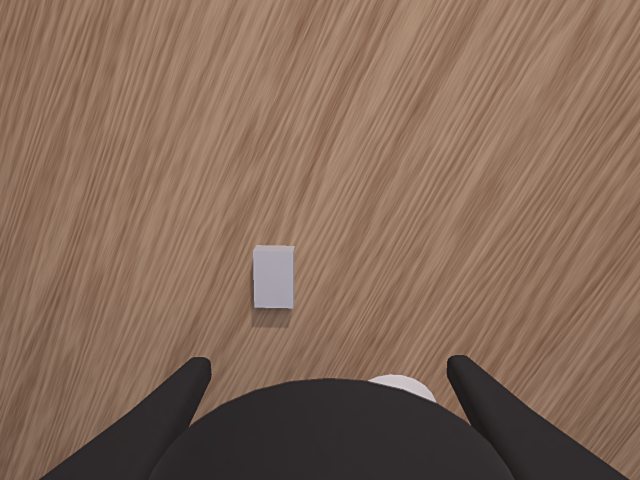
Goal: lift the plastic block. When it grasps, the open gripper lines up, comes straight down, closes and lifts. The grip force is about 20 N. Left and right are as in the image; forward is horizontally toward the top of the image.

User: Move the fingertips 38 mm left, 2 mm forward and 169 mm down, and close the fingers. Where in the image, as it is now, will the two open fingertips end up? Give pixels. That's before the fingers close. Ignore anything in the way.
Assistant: (219, 235) and (327, 234)

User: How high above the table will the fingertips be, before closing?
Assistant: 5 mm

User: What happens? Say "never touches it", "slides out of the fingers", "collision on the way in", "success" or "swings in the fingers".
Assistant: never touches it
